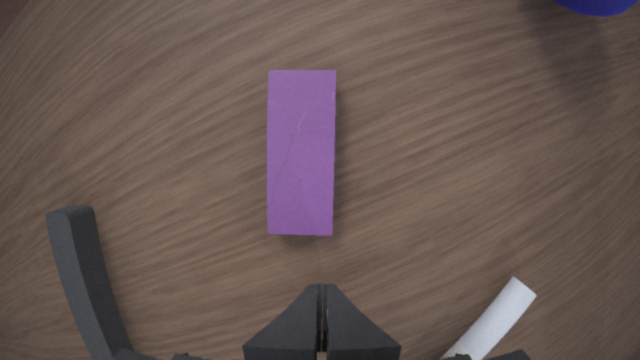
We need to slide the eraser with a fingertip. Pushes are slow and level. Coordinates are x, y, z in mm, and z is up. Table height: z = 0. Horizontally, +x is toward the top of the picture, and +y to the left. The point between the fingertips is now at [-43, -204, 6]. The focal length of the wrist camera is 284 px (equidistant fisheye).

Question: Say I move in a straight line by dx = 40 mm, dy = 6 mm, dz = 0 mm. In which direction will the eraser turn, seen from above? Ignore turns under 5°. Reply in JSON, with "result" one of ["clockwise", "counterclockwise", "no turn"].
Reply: {"result": "no turn"}
